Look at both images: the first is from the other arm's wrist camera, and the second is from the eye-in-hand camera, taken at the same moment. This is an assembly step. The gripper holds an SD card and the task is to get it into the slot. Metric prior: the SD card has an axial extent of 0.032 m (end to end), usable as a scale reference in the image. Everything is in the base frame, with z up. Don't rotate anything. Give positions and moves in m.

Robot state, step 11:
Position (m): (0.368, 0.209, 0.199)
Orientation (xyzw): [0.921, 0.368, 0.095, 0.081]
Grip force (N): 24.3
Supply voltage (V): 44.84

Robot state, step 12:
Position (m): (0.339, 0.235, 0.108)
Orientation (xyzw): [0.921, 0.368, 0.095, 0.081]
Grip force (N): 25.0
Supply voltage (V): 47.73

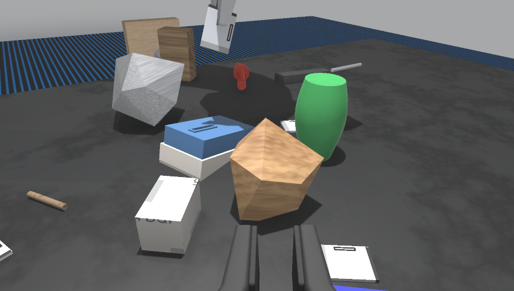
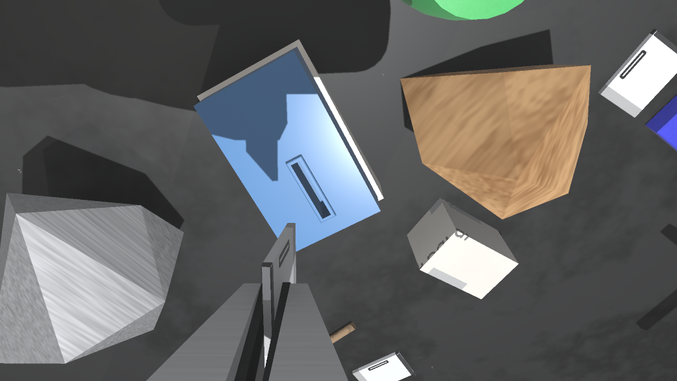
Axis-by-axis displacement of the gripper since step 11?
(-0.029, 0.026, -0.091)
